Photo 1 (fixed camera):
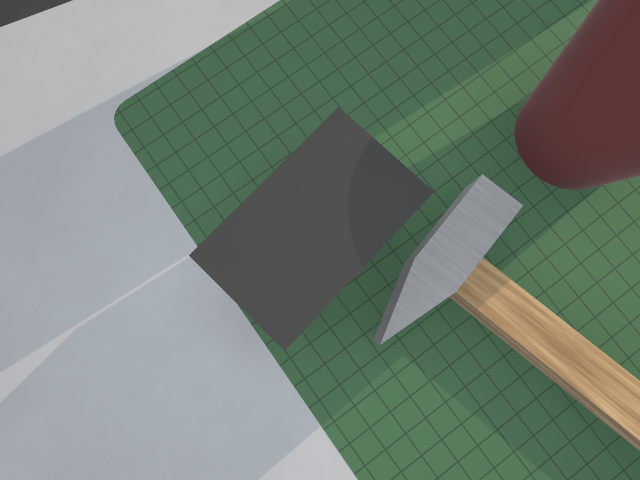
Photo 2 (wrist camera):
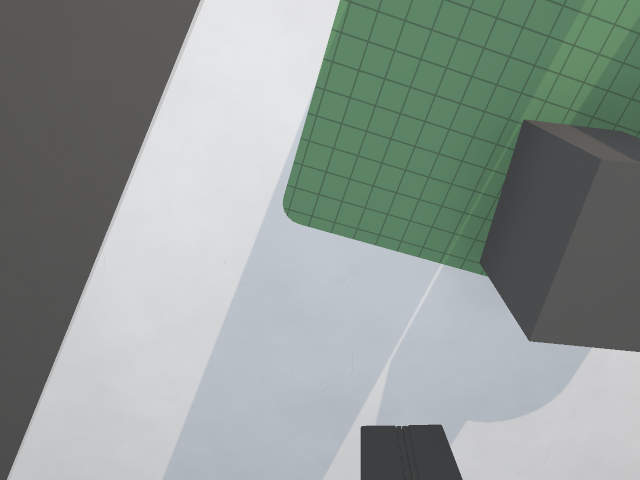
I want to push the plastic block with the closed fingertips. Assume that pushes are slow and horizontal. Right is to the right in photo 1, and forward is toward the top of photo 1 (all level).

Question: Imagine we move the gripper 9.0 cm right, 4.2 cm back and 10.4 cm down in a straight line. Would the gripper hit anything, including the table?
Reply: Yes.
